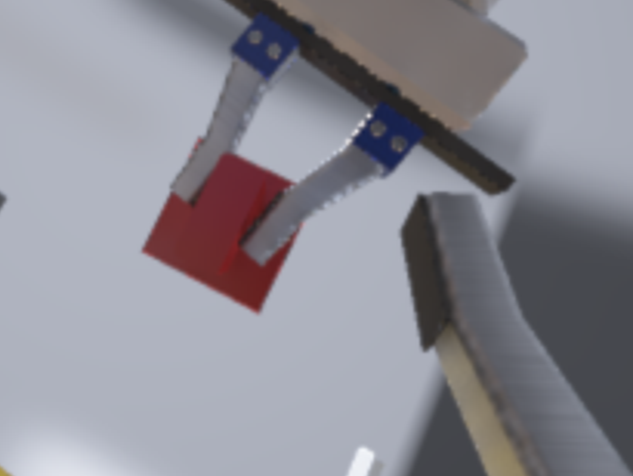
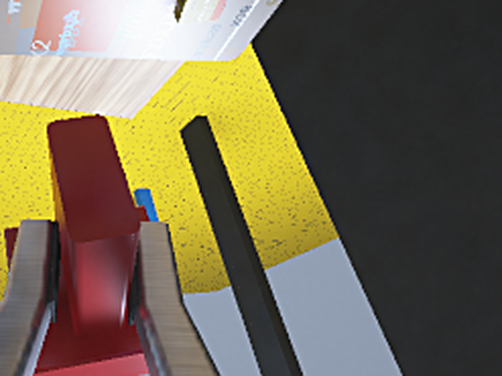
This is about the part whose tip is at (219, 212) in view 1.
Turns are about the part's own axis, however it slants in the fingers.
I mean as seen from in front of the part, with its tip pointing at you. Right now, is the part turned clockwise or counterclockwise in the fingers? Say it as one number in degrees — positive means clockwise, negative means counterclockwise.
-13
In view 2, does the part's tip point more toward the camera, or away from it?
Toward
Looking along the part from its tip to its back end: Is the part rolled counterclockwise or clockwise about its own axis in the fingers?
Counterclockwise
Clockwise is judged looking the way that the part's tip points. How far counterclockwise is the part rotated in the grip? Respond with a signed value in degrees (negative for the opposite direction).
-13
